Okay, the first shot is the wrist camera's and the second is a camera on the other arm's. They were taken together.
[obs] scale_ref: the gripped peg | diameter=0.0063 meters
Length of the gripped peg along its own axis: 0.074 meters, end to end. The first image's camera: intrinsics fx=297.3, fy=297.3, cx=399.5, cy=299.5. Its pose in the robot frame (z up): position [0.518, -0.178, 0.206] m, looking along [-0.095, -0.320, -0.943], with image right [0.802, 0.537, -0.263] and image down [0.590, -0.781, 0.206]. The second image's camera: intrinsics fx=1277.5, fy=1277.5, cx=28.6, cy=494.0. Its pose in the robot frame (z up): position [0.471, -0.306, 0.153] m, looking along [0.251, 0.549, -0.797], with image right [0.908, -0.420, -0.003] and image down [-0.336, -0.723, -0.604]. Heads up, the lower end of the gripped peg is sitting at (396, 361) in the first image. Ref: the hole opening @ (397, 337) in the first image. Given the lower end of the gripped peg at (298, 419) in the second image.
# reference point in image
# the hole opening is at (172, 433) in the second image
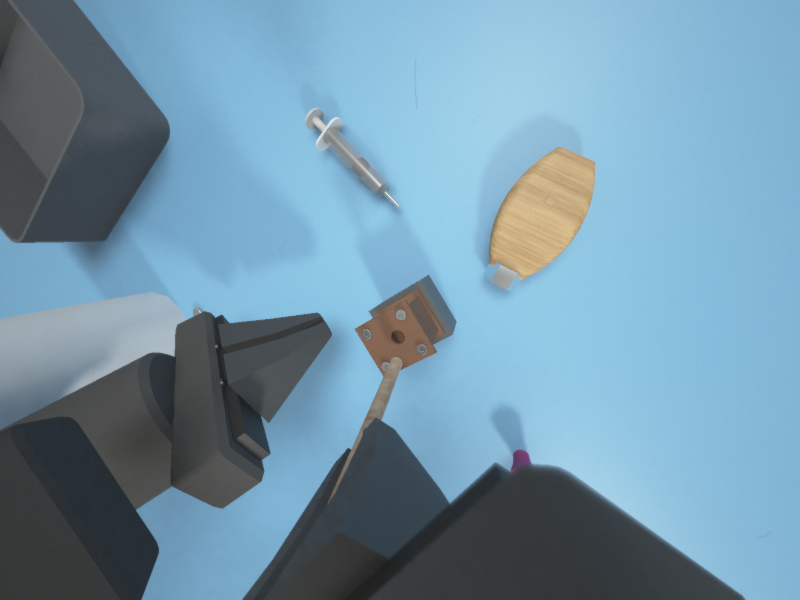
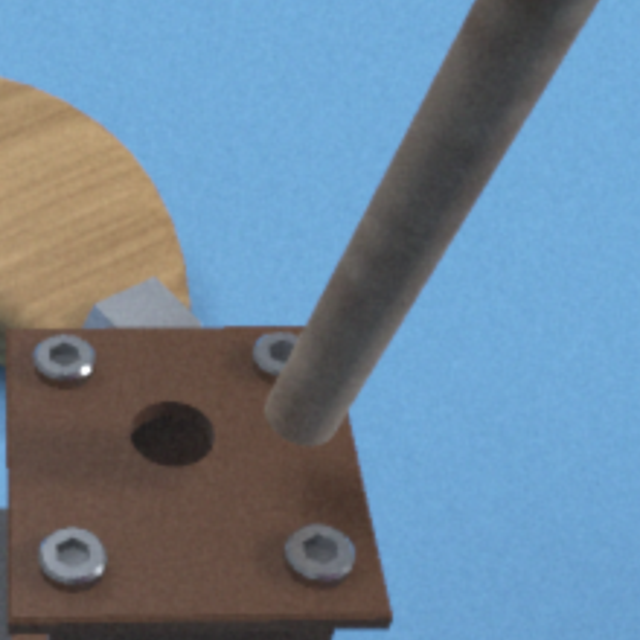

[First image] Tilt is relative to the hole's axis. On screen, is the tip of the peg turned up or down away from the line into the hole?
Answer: up
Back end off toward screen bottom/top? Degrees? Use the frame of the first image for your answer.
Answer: Toward screen bottom, 10°
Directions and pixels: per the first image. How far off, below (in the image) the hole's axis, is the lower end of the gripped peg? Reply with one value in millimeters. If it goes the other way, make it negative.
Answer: 11
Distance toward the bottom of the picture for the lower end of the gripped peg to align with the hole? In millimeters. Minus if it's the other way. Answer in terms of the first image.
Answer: -11
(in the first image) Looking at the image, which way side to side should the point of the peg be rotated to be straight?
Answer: Right
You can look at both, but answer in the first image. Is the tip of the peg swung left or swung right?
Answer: It's swung left.
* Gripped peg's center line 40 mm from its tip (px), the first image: (373, 420)
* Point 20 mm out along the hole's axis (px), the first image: (386, 351)
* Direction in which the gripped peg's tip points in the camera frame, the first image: [0.22, -0.37, 0.90]
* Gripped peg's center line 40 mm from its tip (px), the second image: (529, 10)
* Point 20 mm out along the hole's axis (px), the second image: (194, 269)
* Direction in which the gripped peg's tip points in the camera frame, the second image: [-0.17, 0.55, 0.82]
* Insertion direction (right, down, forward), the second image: [0.00, 0.60, 0.80]
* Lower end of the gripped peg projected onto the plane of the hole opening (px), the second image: (285, 471)
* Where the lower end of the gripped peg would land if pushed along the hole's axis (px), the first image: (400, 356)
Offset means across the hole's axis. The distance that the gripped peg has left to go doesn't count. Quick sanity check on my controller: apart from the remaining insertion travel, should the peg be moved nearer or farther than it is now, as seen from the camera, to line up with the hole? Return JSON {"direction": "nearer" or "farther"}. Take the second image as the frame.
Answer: {"direction": "farther"}
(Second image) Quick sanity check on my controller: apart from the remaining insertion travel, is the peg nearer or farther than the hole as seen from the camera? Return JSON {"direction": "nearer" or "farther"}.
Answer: {"direction": "nearer"}
